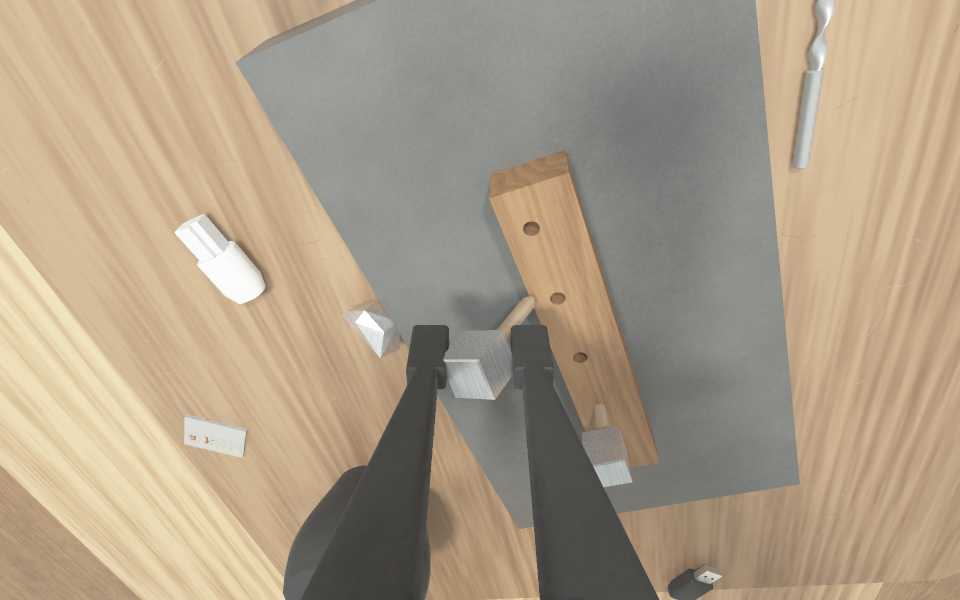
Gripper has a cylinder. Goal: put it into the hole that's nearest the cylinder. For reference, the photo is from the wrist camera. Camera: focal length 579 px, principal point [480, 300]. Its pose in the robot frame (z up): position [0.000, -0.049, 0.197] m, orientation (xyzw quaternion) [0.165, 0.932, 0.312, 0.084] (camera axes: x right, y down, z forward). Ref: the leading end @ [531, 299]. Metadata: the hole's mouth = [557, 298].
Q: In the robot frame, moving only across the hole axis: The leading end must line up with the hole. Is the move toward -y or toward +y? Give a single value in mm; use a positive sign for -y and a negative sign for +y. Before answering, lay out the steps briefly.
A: Move to the right ≈ 8.8 mm, along [-0.97, 0.25, 0.00]
Move away from the viewer ≈ 2.0 mm, along [0.25, 0.97, 0.00]
y: 8.8 × 0.25 + 2.0 × 0.97 = 4.1 mm
So: -4.1

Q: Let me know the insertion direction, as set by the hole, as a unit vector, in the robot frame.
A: [0.00, 0.00, -1.00]

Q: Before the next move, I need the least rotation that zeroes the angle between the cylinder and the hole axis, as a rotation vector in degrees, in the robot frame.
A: [-11, -22, 0]

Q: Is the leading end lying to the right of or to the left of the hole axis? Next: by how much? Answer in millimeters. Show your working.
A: Leading end at [531, 299], hole at [557, 298]
Gap along the axis ≈ 2.2 mm
Pushed straight in, it lands at [531, 295]
Its miss has a component of 26.5 px to the left
Scale that way ≈ 3.02 px/mm
Offset = 26.5 / 3.02 = 8.8 mm
So: 8.8 mm left

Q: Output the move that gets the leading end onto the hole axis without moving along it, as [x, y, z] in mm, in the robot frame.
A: [-8.0, 4.2, 0.0]

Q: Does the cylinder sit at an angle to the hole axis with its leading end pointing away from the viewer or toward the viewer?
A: Away

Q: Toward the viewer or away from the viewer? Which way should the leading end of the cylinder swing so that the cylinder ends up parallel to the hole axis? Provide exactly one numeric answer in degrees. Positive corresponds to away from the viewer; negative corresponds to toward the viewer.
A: -6

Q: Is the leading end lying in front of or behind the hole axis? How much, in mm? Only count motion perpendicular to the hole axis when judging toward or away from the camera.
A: 2.0 mm in front

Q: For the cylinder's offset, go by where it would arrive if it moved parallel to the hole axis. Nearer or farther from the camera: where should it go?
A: farther

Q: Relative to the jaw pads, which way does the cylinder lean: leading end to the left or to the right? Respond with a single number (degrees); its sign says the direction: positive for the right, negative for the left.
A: 28

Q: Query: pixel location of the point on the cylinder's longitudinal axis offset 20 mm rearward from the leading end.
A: [504, 332]

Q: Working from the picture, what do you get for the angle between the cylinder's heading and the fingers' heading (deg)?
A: 28

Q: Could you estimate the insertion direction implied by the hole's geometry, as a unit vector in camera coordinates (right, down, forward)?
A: [0.05, -0.61, 0.79]

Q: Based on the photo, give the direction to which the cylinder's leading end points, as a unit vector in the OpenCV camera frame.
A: [0.47, -0.50, 0.73]

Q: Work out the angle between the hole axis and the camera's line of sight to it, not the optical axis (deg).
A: 38

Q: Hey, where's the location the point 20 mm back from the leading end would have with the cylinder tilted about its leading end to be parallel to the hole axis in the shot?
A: [532, 339]
